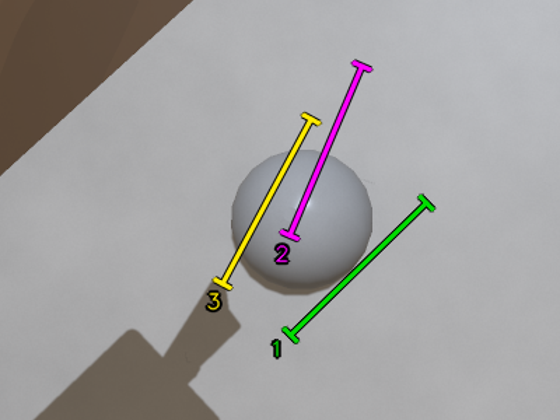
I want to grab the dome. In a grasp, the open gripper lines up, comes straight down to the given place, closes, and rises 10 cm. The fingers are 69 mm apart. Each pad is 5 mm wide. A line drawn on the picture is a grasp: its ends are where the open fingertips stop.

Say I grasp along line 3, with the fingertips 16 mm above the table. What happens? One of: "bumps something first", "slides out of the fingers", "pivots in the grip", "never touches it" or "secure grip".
slides out of the fingers
